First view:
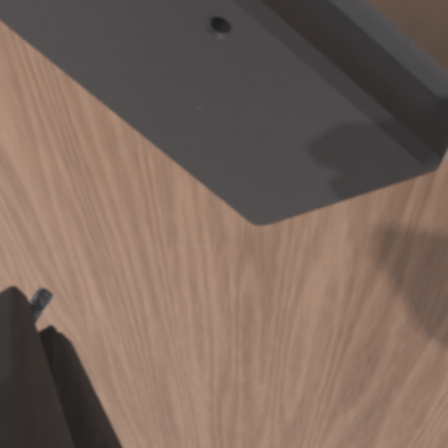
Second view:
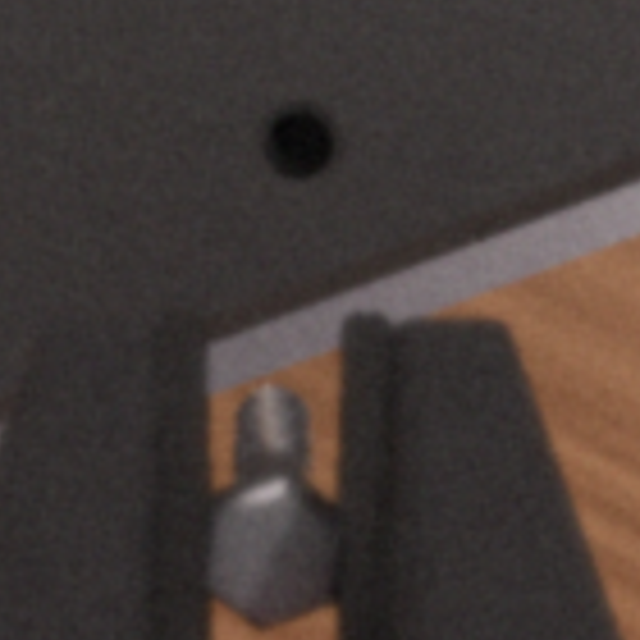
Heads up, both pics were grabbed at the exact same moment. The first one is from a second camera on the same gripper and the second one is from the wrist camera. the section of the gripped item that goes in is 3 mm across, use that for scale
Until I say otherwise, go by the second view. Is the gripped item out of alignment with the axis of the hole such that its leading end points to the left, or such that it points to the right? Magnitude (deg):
Left, 1 degree
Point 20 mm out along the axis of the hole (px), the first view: [164, 112]

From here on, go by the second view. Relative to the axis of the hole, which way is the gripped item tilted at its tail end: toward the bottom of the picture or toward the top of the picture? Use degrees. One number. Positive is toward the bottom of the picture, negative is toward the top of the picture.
0
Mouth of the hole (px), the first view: [218, 27]
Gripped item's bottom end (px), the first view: [46, 291]

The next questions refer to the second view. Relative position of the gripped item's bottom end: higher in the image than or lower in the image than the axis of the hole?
Higher
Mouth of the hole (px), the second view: [298, 148]
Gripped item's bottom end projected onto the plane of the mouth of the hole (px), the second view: [298, 135]
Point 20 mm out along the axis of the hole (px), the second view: [291, 225]
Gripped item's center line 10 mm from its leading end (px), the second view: [273, 499]
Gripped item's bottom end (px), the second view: [273, 421]
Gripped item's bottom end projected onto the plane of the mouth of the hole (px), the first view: [215, 28]
